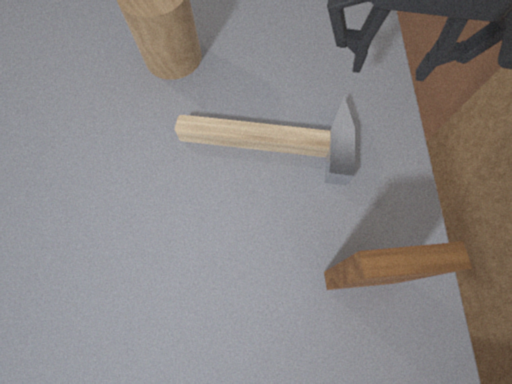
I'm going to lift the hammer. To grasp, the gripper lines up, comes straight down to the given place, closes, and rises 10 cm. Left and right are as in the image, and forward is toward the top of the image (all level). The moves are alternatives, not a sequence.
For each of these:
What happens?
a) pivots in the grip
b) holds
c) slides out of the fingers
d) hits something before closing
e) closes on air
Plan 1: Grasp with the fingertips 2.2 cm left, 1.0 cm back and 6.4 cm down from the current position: b
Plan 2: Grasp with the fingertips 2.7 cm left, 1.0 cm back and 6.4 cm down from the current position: b
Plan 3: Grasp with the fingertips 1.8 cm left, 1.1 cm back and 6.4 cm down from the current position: b
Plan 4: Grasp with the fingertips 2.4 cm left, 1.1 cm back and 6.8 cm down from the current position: b
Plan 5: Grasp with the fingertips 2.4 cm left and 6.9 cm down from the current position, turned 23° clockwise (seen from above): b
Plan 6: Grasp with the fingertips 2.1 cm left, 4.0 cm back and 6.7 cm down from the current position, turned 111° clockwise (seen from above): d
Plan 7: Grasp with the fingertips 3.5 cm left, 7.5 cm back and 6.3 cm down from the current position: e
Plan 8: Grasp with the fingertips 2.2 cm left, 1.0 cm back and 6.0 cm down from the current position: b
